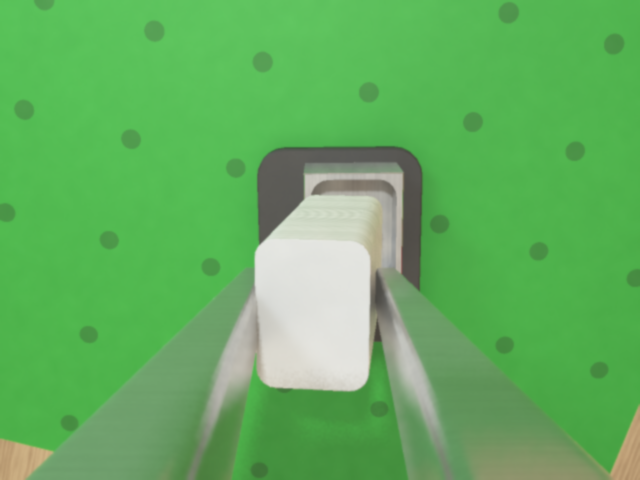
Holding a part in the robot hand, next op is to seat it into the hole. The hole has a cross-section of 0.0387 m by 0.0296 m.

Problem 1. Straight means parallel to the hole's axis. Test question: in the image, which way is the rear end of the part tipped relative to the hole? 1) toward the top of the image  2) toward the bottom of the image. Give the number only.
1

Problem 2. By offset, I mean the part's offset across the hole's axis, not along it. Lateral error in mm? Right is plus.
-5 mm

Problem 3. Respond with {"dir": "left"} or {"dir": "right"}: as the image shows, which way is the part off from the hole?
{"dir": "left"}

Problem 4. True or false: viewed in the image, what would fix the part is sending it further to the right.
True

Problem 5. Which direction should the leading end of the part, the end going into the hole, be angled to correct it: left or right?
left

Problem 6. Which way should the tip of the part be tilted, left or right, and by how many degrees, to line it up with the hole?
Left, 7 degrees
